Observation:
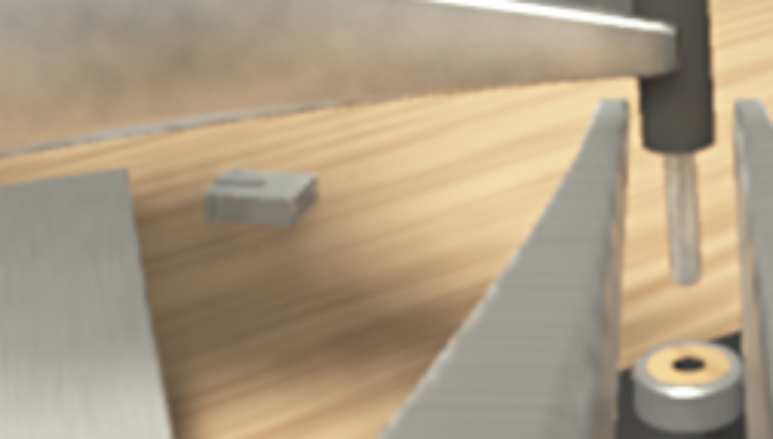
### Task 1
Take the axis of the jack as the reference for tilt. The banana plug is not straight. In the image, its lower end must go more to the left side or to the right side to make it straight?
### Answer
left

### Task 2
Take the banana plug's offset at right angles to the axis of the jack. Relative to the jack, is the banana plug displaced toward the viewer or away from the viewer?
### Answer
Away from the viewer

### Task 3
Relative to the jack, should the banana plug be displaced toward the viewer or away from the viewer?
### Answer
Toward the viewer
